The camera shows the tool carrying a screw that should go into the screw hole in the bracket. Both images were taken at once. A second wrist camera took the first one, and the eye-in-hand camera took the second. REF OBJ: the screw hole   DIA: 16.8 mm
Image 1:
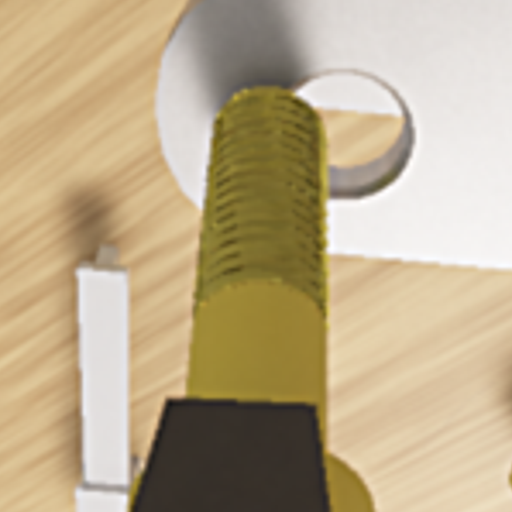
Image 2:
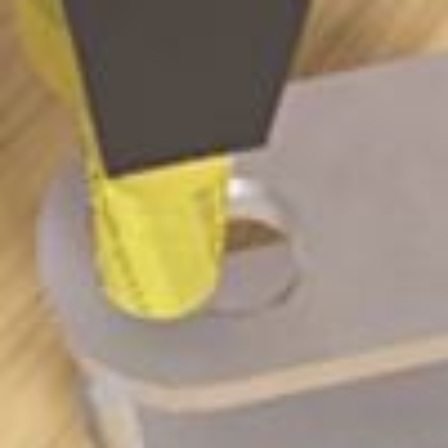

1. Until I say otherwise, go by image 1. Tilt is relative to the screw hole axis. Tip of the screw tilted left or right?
Left
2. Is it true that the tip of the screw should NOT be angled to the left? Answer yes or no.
yes
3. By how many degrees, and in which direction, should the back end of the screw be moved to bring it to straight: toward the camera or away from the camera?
7°, toward the camera
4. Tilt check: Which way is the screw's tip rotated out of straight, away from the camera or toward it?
The tip is rotated 7° toward the camera.
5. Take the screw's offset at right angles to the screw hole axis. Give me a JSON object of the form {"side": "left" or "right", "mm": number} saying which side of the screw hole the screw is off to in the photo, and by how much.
{"side": "left", "mm": 9.9}
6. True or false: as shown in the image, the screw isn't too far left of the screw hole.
False
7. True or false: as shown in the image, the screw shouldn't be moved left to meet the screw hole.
True
